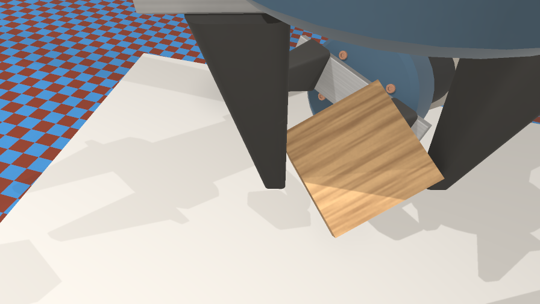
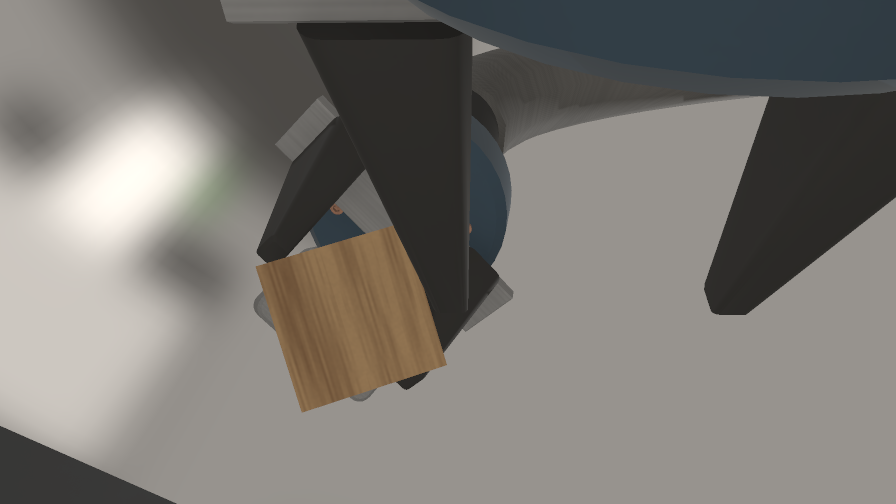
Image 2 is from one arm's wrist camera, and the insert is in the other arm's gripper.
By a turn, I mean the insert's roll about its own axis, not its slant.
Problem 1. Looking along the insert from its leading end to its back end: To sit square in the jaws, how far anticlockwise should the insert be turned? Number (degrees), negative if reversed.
29
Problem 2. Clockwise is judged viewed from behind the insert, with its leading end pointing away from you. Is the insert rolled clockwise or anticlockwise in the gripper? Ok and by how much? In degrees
anticlockwise, 29°
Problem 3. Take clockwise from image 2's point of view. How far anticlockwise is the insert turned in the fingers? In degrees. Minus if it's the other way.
-29
